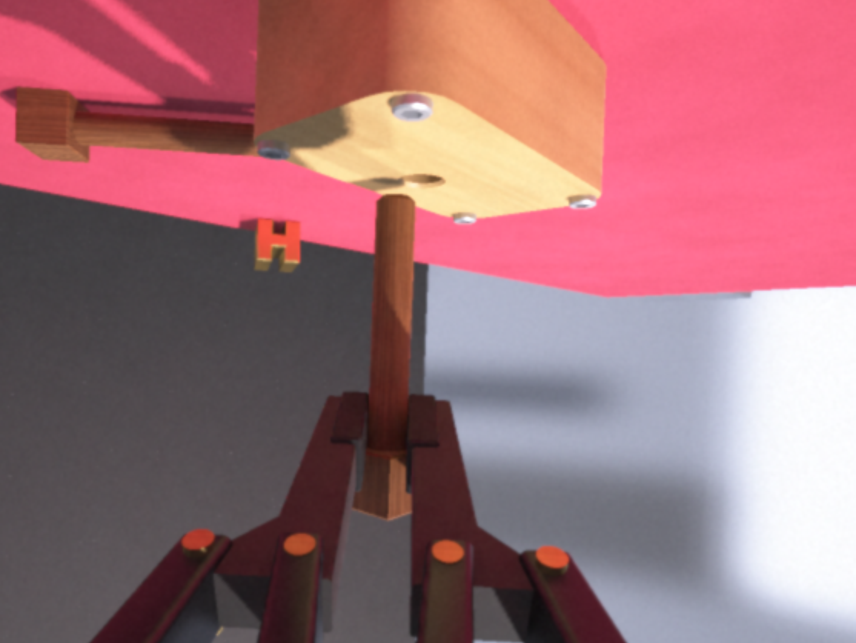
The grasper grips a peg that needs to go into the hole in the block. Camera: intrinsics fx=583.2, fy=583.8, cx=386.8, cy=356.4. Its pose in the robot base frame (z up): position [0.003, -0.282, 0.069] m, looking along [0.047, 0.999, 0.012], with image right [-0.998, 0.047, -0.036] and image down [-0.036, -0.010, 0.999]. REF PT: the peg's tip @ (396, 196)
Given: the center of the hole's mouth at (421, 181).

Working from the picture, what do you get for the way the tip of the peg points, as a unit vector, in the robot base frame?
[0.00, -0.04, -1.00]
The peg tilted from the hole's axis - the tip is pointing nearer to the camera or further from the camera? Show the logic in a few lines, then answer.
If it were straight, the peg would be seen about 75° from end-on
It's seen about 78° from end-on
Its back end leans 78 - 75 = 3° further from the camera, so its tip points nearer to the camera
=> nearer
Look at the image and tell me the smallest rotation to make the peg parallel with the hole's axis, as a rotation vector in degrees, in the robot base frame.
[2, 0, 0]
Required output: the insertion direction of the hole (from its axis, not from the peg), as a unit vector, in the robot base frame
[0.00, 0.00, -1.00]
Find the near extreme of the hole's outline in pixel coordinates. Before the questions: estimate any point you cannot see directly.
(422, 175)
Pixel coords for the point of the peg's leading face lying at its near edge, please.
(396, 193)
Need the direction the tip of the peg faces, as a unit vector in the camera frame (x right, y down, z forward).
[0.04, -1.00, -0.05]
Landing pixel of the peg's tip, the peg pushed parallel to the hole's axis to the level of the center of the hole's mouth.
(396, 181)
